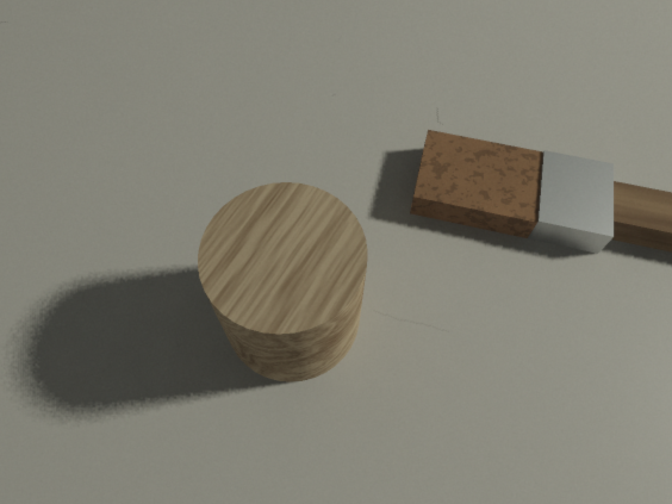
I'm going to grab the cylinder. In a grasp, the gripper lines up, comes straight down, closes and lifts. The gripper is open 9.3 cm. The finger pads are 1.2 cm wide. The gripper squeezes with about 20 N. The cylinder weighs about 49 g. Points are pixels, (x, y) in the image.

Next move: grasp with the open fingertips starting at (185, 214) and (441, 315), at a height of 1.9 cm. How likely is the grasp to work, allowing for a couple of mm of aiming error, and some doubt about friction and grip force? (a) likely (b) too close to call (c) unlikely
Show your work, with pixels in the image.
Way in: clear.
The fingers overlap it by 2.9 cm from their tips.
Width at the pads: 4.4 cm
Once gripped, the pads press on it about 15° from head-on.
Weight: about 49 g
Center of mass: (288, 287), 1.2 cm horizontally from the middle of where it's gripped
The pads can hold that.
Answer: a
